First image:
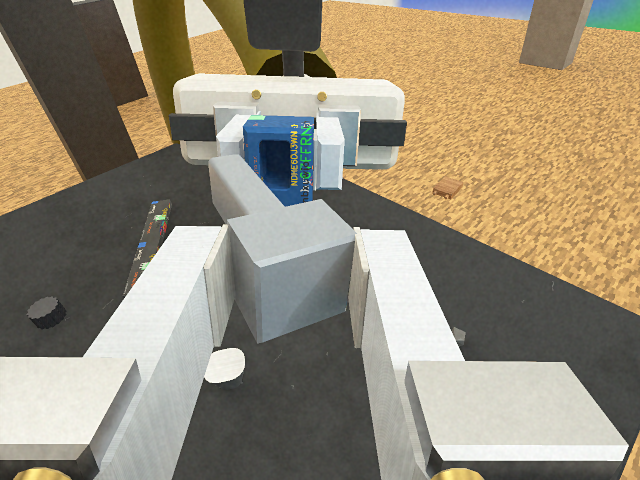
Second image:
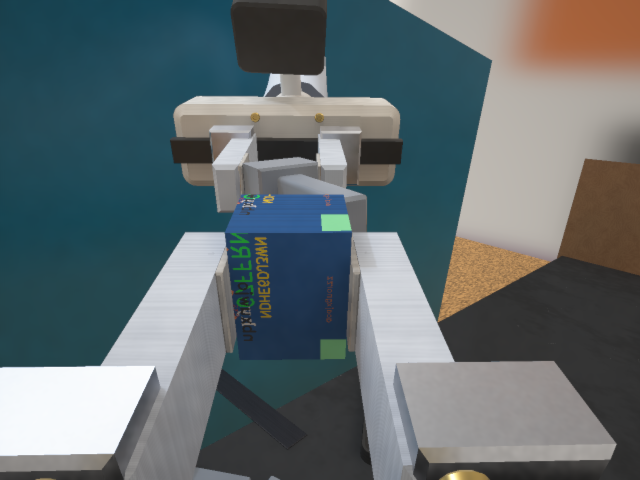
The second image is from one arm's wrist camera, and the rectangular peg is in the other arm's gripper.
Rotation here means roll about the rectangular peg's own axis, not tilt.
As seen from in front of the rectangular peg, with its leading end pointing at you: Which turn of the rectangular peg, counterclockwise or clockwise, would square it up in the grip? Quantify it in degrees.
Clockwise, 2.2 deg
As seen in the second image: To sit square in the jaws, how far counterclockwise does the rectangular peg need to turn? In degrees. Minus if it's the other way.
-2.2
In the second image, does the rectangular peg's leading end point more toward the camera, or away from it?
Toward
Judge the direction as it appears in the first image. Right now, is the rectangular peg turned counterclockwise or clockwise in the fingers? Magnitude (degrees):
Clockwise, 2.2 deg
